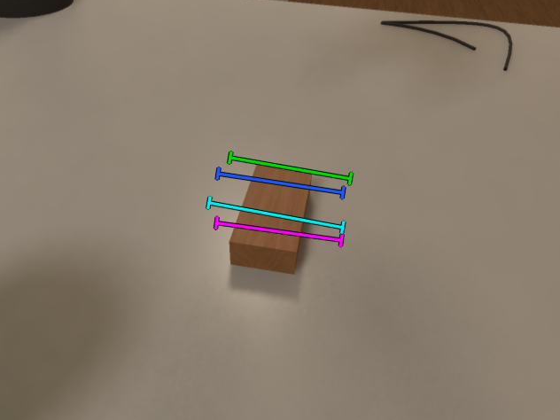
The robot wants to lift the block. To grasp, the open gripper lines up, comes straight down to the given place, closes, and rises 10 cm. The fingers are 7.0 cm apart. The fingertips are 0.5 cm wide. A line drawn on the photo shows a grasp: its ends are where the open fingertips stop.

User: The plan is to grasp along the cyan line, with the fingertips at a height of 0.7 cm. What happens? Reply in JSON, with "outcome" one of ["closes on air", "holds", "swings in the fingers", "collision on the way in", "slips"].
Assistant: {"outcome": "holds"}
